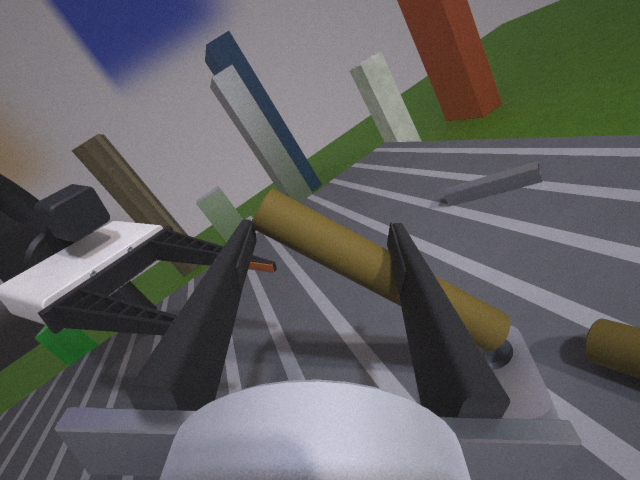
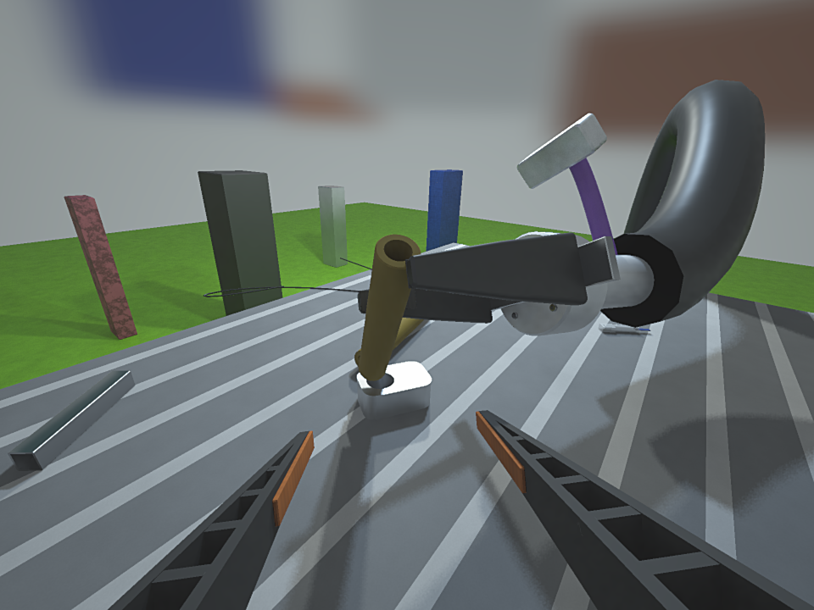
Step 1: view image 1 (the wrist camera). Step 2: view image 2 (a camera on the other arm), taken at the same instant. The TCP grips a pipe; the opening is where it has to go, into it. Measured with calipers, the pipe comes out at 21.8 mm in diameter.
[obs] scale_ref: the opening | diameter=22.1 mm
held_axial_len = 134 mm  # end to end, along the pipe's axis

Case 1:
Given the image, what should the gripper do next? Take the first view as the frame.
Tilt the pipe's tail end 33° right and 6° toward the camera, pivoting on its tip. Shift the pipe 6.4 mm left and 4.1 mm toward the camera. Then slide it straight in.
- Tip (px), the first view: (494, 331)
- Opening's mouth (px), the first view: (489, 352)
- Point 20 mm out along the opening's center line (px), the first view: (476, 326)
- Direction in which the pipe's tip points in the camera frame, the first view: [0.88, 0.47, 0.08]
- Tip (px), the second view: (372, 367)
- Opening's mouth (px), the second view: (380, 380)
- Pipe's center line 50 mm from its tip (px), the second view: (379, 336)
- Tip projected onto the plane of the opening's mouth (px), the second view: (372, 377)
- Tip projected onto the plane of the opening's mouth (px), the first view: (499, 342)
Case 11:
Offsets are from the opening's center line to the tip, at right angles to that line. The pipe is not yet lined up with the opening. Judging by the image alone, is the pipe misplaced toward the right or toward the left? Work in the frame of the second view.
Toward the left
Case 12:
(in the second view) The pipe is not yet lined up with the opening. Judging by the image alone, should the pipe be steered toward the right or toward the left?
Toward the right
